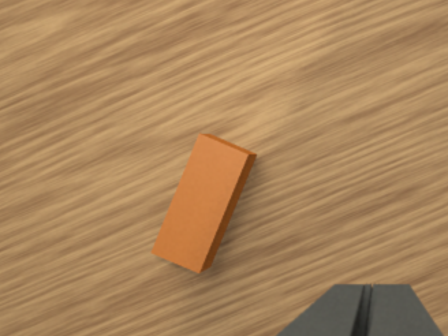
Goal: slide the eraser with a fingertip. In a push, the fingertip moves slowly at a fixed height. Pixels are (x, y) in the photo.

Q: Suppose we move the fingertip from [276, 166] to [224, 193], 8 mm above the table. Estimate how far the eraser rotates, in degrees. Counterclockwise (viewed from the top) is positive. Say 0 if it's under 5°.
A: 14
